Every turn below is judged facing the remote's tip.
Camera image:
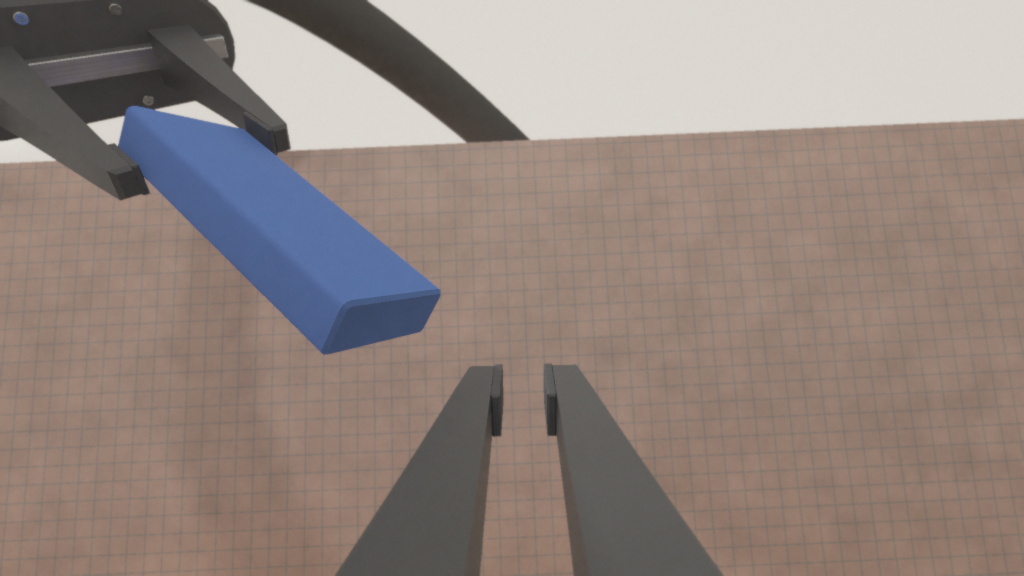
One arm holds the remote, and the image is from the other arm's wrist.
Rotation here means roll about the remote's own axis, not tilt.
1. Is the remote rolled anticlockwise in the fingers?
No
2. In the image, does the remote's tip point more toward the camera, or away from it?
Toward
